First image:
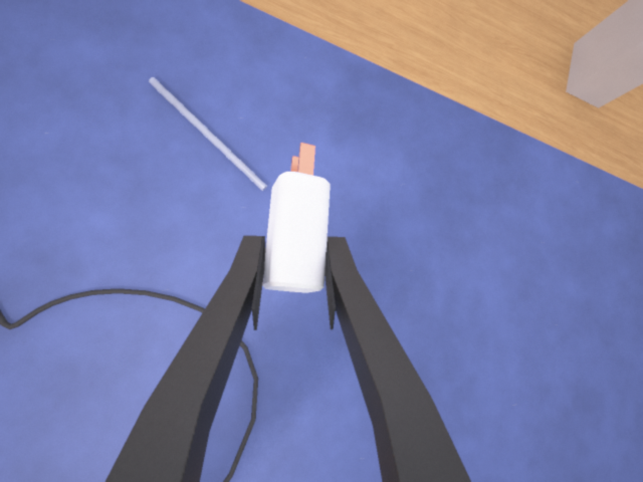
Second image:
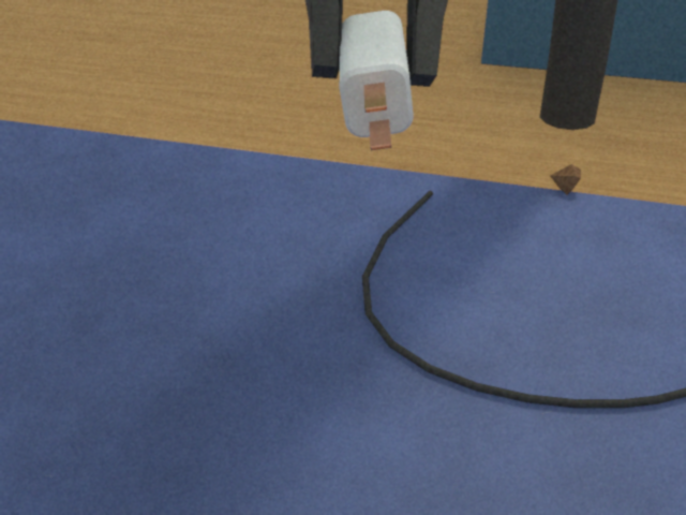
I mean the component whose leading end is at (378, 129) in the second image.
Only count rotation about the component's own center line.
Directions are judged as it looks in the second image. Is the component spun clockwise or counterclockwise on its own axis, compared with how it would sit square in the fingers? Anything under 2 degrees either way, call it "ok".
counterclockwise

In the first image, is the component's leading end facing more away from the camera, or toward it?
away
